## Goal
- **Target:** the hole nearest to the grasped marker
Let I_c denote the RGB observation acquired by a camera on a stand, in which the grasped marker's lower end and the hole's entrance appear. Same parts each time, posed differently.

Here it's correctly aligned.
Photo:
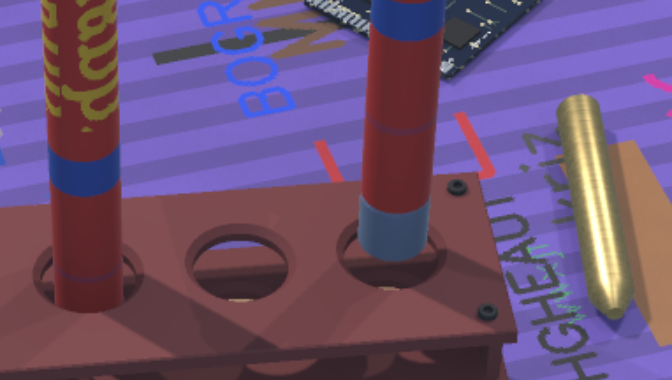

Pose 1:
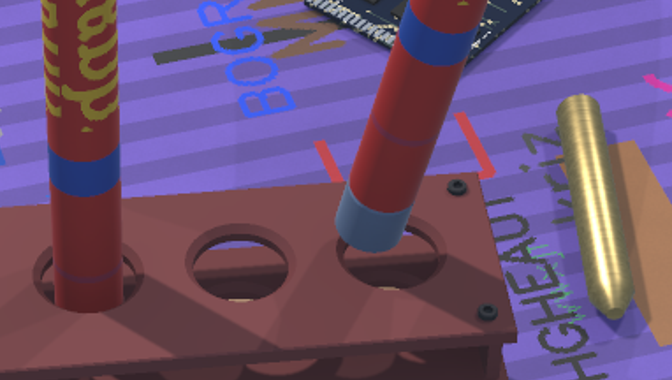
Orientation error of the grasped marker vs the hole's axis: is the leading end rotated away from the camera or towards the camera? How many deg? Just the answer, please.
7° away
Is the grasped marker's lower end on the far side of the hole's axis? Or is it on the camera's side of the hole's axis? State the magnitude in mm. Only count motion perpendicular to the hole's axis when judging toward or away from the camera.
1.8 mm to the far side
